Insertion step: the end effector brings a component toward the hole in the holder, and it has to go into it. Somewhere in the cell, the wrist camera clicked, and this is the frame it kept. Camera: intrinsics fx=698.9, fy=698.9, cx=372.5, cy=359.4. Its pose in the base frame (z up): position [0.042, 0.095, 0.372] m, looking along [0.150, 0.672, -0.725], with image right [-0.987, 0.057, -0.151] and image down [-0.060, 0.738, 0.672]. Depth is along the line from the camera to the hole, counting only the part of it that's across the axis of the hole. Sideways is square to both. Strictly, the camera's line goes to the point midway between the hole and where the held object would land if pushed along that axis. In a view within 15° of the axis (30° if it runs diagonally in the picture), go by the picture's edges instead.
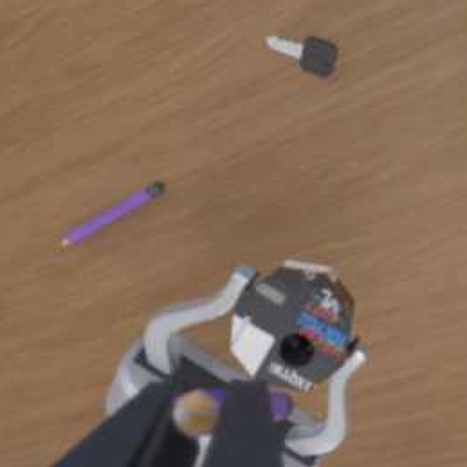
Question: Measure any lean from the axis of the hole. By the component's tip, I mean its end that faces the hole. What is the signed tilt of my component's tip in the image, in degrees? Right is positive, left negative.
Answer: 8°

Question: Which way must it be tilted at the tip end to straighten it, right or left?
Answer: left

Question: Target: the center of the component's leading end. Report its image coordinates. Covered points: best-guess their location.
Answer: (280, 405)

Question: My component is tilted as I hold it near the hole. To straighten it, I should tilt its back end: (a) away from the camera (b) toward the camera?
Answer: a

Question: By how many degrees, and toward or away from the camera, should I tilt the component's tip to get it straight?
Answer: 17 degrees, toward the camera.

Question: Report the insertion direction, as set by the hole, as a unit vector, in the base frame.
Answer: [0.14, 0.45, -0.88]

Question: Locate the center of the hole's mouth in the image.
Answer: (296, 350)

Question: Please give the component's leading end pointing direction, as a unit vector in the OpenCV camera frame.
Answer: [0.02, 0.05, 1.00]

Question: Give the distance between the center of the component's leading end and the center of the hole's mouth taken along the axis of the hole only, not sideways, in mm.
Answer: 54.8 mm

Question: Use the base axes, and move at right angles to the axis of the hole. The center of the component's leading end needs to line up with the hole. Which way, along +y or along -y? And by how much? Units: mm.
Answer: -y, 1.5 mm

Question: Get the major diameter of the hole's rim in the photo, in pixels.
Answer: 35 px

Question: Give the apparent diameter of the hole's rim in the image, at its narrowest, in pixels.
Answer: 33 px

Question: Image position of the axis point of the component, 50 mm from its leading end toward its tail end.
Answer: (244, 409)

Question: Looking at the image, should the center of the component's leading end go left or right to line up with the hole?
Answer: Left

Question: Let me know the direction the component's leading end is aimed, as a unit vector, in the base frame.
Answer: [0.13, 0.71, -0.69]
